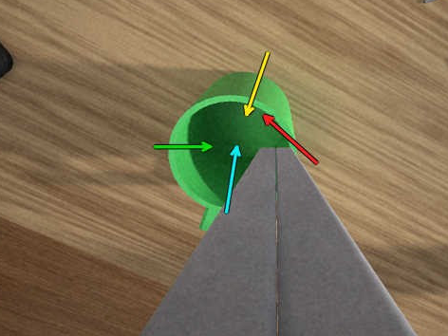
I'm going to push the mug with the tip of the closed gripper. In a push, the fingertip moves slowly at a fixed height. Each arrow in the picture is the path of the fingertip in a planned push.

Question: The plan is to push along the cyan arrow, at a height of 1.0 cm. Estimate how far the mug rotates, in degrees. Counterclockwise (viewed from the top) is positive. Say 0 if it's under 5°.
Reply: 0
